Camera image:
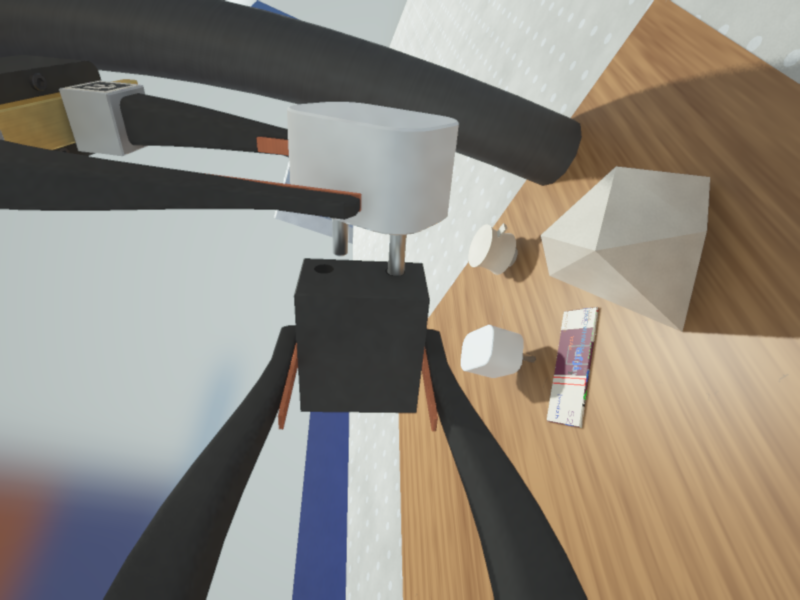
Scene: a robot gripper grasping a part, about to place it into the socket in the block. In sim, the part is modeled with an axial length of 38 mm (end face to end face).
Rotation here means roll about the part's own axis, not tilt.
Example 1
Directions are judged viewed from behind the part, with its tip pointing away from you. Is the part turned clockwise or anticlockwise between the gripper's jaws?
Clockwise
